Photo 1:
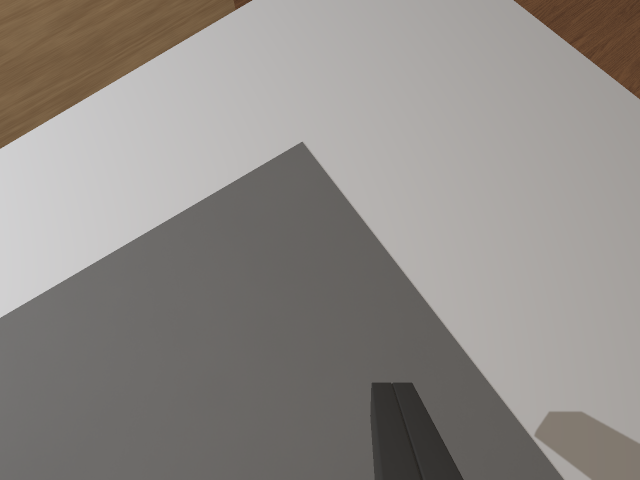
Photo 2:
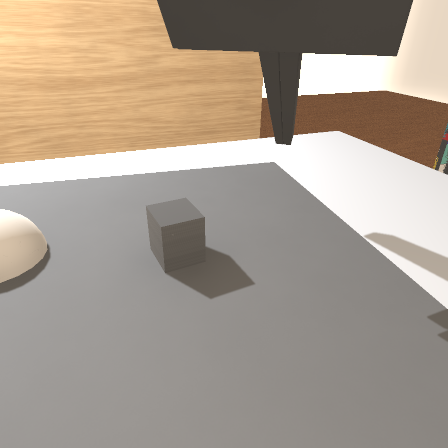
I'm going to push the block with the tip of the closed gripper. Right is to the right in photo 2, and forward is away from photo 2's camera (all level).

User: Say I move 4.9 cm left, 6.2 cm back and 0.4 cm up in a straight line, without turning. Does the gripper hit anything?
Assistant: No.
